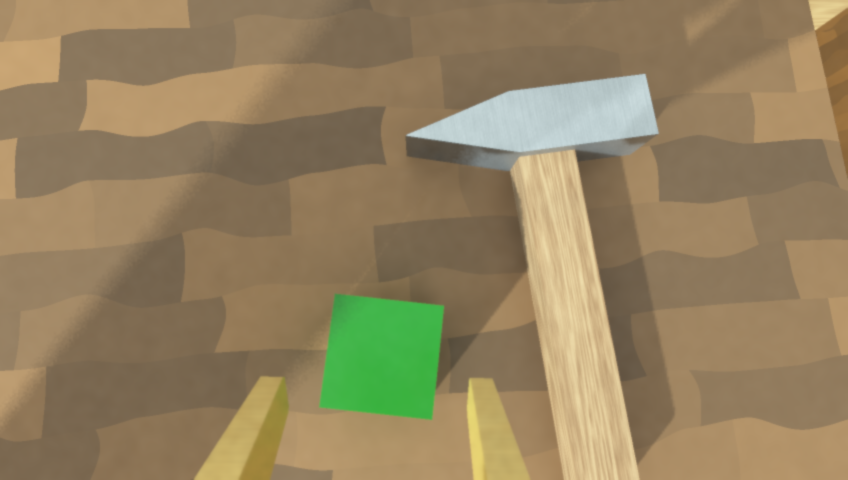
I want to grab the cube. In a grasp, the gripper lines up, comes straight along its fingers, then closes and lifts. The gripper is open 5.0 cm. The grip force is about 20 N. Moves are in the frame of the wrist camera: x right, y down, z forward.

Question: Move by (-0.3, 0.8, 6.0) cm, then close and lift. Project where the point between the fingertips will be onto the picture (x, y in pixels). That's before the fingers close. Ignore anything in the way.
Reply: (385, 363)

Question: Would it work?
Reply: Yes

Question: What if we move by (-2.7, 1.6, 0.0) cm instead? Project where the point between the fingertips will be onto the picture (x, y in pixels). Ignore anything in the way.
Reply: (279, 450)

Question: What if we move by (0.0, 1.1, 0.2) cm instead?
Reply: (378, 427)

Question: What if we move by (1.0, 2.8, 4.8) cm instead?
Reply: (415, 425)
